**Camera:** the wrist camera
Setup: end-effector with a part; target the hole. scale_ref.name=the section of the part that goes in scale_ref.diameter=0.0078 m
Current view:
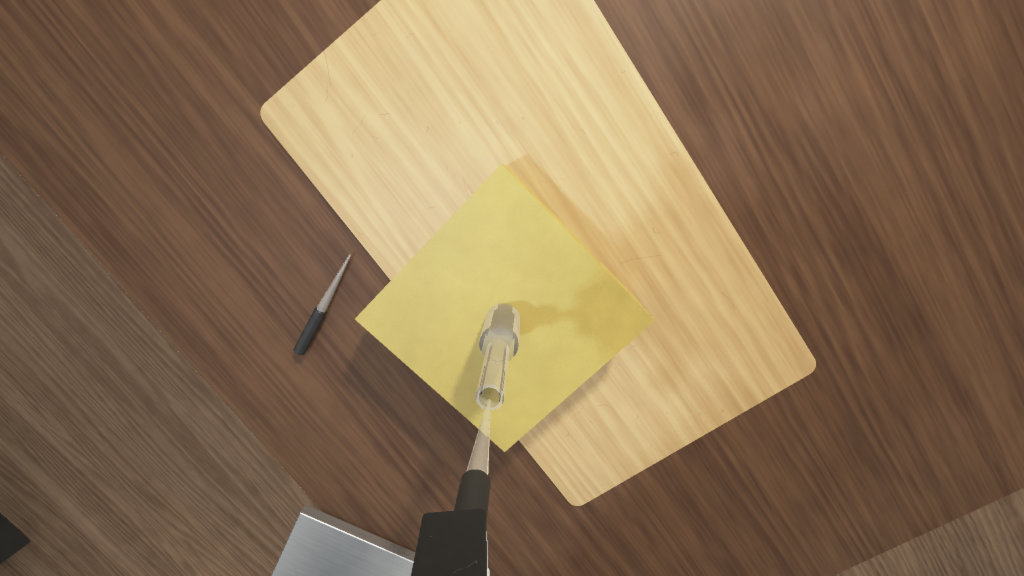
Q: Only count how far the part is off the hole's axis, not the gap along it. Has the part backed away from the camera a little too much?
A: Yes

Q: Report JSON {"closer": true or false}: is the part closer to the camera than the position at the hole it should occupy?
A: {"closer": false}
